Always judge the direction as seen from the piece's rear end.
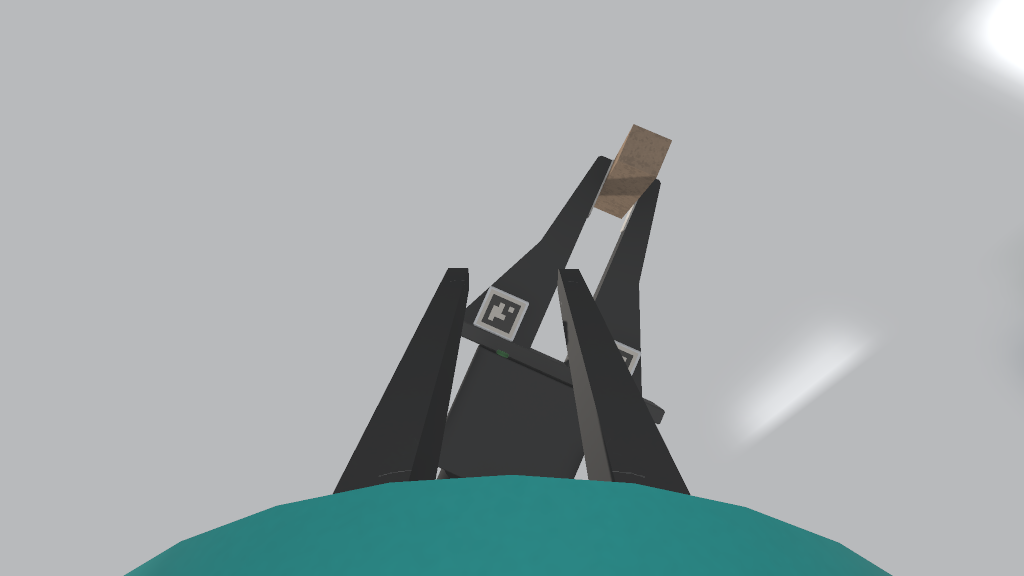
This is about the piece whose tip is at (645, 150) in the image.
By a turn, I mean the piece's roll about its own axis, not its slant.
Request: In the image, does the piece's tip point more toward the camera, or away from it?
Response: Toward
